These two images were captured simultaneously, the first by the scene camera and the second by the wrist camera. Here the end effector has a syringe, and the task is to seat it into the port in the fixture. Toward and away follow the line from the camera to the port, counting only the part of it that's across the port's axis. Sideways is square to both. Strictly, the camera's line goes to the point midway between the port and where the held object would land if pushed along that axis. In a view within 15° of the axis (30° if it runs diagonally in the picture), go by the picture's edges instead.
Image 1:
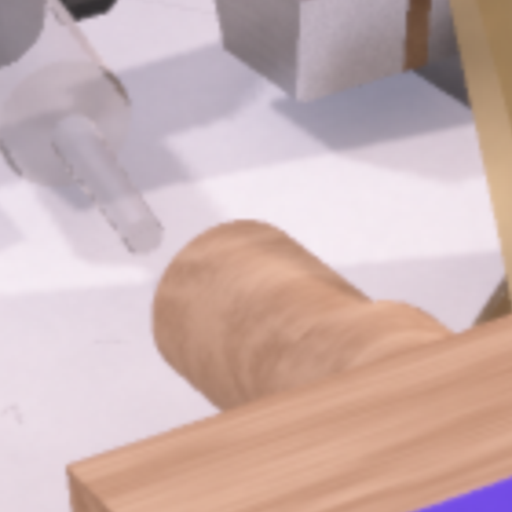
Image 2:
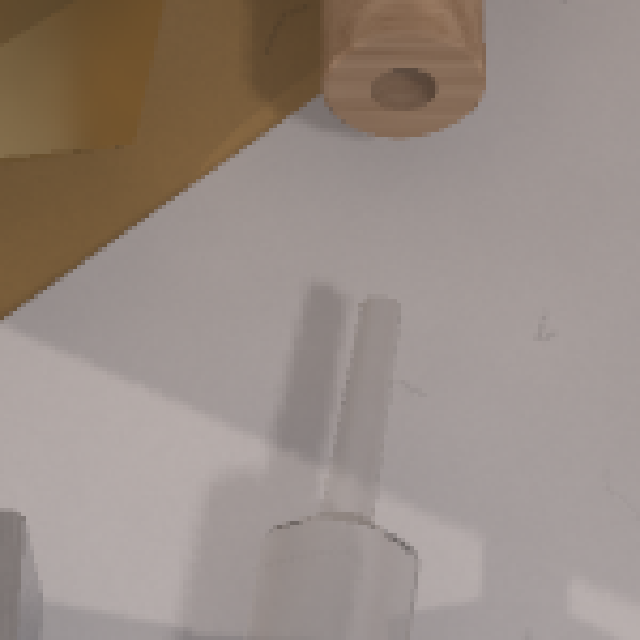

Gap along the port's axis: 21.2 mm
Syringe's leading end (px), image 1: [144, 236]
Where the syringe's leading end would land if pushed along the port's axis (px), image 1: [252, 327]

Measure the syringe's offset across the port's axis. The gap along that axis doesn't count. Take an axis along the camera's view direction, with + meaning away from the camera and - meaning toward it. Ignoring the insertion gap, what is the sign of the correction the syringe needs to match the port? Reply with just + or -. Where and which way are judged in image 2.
-

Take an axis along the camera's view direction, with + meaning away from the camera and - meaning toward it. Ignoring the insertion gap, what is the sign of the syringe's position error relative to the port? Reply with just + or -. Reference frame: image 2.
+
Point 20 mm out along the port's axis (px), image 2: [407, 275]

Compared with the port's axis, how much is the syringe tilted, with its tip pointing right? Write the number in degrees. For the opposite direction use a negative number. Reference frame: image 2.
9

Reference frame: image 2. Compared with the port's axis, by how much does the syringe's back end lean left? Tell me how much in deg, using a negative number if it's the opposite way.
9

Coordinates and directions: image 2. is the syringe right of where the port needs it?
no

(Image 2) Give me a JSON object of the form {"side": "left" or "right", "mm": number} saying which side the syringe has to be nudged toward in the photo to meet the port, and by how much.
{"side": "right", "mm": 2.4}
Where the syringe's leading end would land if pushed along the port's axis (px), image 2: [379, 113]
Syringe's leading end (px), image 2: [381, 307]
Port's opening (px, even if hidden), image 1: [227, 299]
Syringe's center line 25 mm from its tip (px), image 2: [341, 555]
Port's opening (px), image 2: [403, 89]

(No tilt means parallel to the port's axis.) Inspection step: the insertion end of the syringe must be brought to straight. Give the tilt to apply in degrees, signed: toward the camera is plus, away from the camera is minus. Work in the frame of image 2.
2°
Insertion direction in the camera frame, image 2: [0.01, -0.94, 0.33]

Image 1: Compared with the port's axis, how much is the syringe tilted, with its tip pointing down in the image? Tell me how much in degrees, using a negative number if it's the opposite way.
8

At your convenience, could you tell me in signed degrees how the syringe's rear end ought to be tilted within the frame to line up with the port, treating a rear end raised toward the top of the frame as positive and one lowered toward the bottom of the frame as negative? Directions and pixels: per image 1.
-8°
